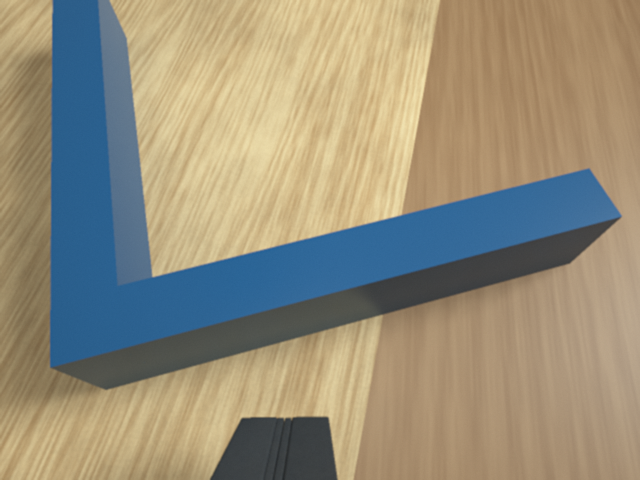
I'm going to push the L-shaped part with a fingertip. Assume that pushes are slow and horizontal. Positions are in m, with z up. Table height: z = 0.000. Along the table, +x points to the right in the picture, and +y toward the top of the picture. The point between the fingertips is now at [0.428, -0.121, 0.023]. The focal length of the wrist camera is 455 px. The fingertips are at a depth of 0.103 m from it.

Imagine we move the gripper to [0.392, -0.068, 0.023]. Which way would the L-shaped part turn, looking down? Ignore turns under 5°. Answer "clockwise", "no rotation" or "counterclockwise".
clockwise

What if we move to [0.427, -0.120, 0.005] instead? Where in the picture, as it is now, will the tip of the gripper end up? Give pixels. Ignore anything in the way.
[288, 454]

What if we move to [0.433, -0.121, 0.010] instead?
[310, 457]

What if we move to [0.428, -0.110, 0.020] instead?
[288, 406]
